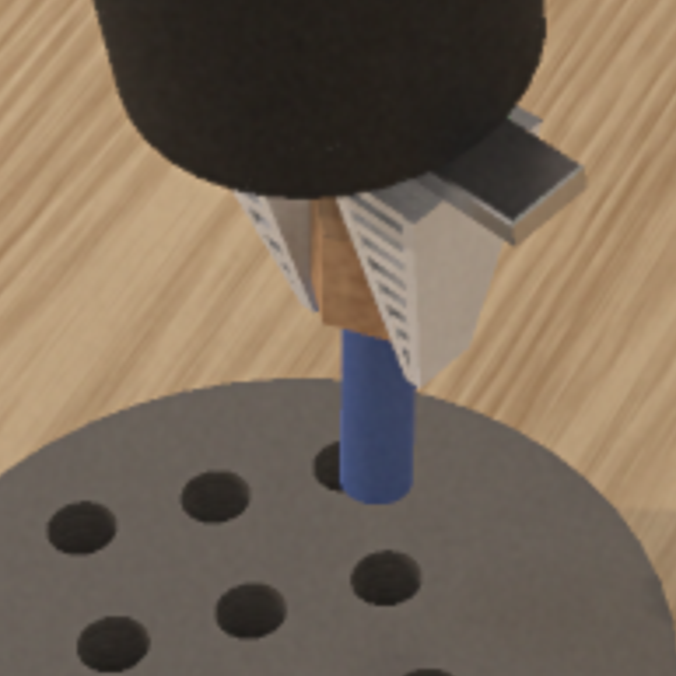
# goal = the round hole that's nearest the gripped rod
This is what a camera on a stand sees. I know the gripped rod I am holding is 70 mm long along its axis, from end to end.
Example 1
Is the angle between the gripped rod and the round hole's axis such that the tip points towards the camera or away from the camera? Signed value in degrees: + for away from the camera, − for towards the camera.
-4

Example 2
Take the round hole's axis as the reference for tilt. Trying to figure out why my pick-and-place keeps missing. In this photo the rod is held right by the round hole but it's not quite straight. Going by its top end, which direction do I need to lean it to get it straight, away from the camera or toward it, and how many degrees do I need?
Toward the camera, 4°

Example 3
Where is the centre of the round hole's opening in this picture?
(386, 578)

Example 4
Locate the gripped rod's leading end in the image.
(376, 481)

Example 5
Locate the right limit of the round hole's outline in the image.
(422, 574)

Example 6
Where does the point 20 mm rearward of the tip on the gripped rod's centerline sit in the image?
(378, 407)

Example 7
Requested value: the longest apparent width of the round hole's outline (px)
72

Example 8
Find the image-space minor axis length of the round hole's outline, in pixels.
55

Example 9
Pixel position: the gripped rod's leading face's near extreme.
(379, 505)

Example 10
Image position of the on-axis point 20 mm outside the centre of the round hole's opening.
(380, 514)

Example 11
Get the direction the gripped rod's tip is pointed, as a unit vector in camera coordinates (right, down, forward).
[-0.06, 0.68, 0.73]

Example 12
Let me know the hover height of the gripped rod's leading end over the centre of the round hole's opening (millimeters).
30

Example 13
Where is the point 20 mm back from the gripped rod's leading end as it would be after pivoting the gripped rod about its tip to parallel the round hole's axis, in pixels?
(369, 413)

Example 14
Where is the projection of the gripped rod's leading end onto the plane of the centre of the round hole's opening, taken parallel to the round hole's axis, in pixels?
(386, 578)
